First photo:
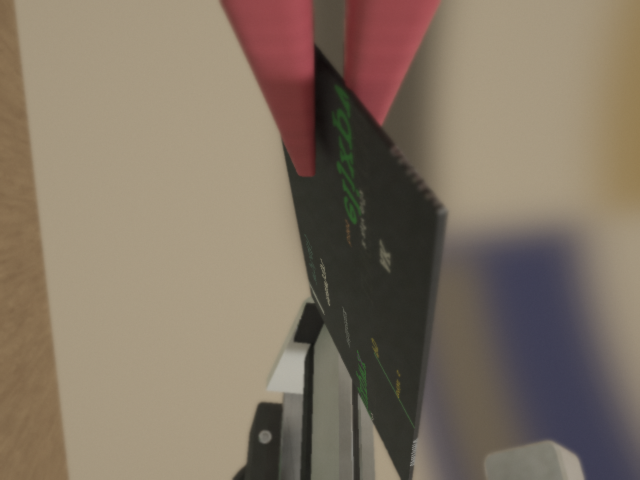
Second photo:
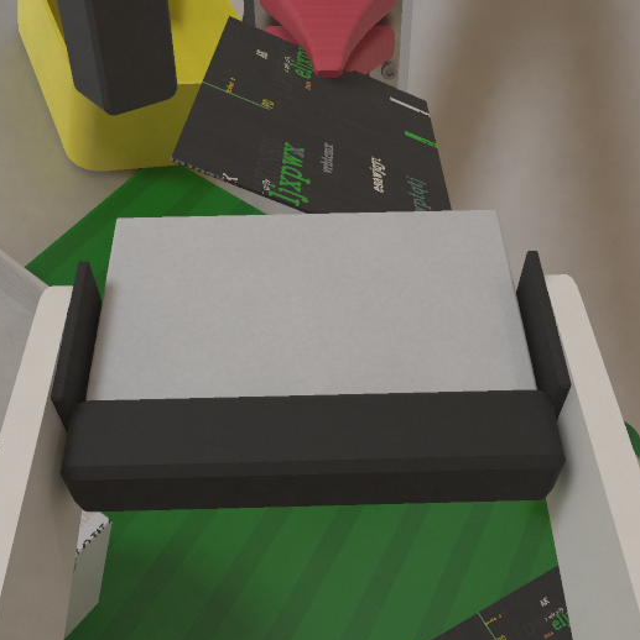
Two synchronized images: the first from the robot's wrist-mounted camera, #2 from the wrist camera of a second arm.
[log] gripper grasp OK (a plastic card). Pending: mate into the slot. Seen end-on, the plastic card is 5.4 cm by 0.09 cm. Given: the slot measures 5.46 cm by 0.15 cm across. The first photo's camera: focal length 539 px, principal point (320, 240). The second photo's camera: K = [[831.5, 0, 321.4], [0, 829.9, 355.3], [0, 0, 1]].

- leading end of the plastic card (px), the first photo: (354, 380)
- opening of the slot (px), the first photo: (355, 399)
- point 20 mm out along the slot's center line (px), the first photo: (378, 366)
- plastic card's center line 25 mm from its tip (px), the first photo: (348, 327)
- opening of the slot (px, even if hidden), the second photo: (308, 232)
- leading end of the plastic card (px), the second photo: (323, 218)
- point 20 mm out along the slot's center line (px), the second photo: (306, 153)
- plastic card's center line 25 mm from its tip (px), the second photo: (326, 158)
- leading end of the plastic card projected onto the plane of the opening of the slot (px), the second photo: (324, 238)
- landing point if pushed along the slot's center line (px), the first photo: (349, 388)
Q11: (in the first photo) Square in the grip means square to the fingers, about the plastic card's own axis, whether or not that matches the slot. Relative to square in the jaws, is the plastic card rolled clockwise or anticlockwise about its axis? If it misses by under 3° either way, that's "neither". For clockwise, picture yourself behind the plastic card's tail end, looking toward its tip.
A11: anticlockwise
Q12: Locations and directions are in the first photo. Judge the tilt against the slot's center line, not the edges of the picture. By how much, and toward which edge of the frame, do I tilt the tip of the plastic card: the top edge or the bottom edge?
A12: 3° toward the top edge
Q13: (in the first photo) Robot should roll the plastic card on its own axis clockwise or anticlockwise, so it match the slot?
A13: clockwise
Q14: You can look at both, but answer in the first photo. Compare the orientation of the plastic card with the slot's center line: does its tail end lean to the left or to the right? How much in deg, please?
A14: 16° left
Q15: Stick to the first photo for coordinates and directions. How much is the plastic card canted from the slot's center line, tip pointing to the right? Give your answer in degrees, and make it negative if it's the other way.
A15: 16
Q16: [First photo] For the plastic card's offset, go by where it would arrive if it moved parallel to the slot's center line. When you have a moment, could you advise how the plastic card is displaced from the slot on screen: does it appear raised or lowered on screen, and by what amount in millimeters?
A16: Raised, 2.7 mm
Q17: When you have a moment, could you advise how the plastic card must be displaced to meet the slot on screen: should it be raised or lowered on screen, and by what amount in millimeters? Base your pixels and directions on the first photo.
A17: Lowered, 2.7 mm
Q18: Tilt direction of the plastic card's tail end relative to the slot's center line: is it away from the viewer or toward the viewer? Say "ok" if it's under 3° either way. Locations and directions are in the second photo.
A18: away
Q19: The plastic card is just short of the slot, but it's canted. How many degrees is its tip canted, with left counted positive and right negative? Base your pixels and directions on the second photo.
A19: +2°
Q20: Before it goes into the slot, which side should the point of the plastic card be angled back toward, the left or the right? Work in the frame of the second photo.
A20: It should be angled back toward the right.
